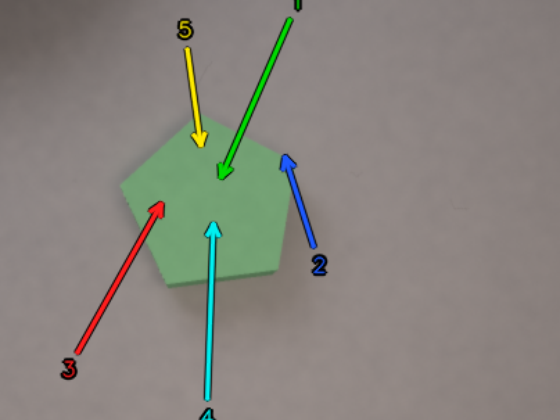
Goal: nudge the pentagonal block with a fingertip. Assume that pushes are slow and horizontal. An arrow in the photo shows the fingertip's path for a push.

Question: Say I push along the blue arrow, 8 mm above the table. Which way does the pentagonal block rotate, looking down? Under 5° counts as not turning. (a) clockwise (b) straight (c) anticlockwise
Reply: c

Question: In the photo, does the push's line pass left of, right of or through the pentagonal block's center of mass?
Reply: Right of it

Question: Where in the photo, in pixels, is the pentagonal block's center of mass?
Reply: [211, 206]
